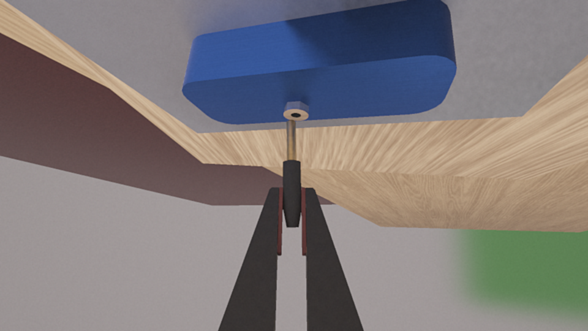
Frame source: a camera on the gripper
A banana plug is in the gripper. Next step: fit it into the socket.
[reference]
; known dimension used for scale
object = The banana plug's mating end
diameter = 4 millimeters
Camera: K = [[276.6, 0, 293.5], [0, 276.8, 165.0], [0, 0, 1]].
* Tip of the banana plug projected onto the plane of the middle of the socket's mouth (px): (291,120)
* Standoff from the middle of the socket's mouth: 0.0003 m
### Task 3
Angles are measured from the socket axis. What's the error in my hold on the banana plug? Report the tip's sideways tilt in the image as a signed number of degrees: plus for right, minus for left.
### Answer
-5°
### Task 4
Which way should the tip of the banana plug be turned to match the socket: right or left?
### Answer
Right
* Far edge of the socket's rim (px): (295,117)
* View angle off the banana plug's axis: 67 degrees
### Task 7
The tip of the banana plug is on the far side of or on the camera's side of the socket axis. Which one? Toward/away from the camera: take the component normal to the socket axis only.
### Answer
Far side
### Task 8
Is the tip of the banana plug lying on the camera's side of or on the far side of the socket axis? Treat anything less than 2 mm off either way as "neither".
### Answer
Far side
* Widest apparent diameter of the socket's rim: 10 px
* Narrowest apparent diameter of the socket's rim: 5 px
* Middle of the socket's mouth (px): (295,115)
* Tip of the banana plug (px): (291,121)
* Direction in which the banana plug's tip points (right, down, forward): [-0.02, -0.97, 0.23]
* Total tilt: 6 degrees
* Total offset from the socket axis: 0.0055 m
